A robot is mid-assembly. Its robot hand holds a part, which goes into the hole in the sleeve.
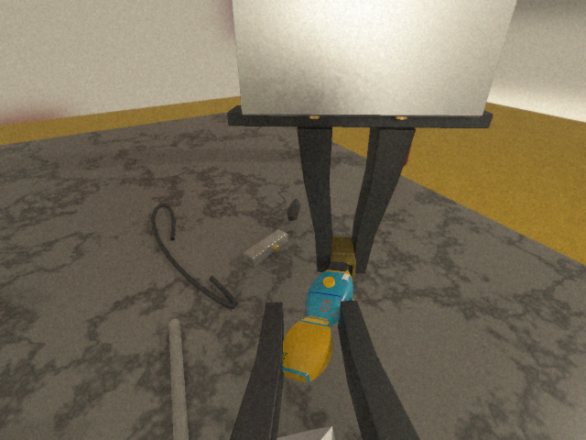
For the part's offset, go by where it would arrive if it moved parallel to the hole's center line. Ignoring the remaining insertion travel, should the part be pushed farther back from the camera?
Yes.
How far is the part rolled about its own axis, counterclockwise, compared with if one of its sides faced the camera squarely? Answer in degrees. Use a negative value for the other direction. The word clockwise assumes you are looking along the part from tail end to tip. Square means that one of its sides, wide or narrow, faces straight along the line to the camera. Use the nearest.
24
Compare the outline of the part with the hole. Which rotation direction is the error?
Counterclockwise
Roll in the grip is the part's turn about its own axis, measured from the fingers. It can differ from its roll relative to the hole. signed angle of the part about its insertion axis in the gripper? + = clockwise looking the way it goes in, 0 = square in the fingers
-11°
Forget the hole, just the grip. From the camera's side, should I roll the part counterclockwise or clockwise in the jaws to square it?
clockwise
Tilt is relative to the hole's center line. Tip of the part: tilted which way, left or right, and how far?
19° to the right
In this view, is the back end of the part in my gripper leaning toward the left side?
Yes
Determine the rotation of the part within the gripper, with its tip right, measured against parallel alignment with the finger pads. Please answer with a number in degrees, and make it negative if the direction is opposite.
24
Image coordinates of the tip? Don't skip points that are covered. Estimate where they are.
(341, 266)
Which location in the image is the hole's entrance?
(343, 271)
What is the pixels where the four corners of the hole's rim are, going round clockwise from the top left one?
(334, 264), (353, 265), (351, 278), (333, 278)
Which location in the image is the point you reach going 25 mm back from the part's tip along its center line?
(327, 301)
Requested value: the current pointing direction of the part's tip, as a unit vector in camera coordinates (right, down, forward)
[0.39, -0.50, 0.77]
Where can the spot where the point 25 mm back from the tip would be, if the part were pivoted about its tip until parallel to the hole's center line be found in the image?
(345, 304)
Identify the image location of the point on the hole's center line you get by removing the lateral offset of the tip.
(343, 273)
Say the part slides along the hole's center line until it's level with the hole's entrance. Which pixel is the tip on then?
(341, 264)
